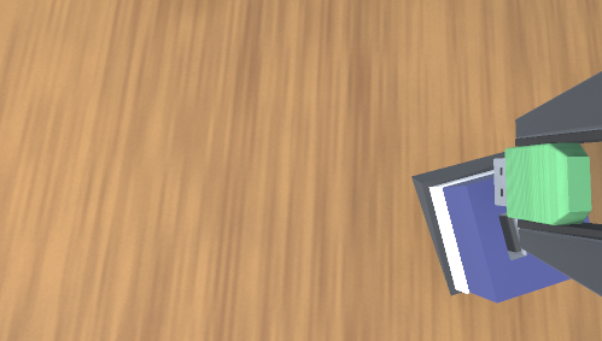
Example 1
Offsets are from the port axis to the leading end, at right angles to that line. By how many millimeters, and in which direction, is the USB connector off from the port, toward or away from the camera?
4 mm toward the camera
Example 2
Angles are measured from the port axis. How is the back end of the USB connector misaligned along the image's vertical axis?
Tilted down
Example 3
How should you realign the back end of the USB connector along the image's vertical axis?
Tilt it up
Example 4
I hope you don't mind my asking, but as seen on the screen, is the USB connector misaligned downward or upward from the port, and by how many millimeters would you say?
Upward, 14 mm
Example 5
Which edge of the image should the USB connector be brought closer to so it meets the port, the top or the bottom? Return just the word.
bottom
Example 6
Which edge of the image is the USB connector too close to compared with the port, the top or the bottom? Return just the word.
top
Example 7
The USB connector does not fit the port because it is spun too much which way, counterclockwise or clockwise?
clockwise
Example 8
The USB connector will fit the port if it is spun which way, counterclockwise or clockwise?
counterclockwise
